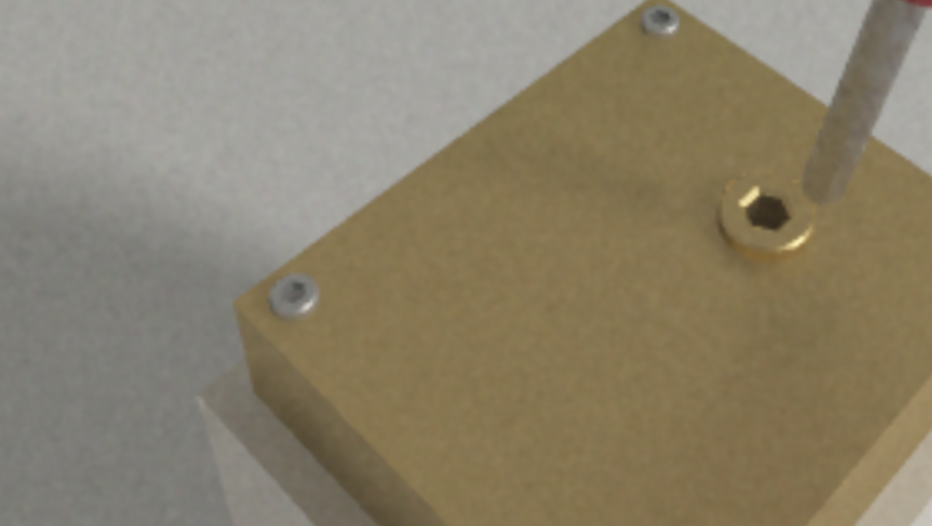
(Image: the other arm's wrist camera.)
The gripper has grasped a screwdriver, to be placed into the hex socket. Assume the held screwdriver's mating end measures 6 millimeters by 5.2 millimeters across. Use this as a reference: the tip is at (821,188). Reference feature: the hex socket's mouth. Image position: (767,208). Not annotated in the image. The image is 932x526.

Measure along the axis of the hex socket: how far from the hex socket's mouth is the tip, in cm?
1.08 cm
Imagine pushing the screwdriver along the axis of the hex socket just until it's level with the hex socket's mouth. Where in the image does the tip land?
(811,239)
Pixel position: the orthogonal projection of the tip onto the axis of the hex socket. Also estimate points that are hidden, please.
(774,157)
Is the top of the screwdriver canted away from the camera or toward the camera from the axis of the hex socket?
Toward
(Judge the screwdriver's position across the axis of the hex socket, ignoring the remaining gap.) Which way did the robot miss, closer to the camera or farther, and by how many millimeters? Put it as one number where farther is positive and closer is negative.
-3.6 mm
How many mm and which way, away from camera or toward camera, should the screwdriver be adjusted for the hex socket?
3.6 mm away from the camera.
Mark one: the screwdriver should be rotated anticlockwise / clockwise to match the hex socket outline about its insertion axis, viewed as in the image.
anticlockwise
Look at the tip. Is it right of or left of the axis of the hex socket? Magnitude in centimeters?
Right, 0.66 cm
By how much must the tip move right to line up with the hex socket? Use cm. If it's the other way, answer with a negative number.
-0.66
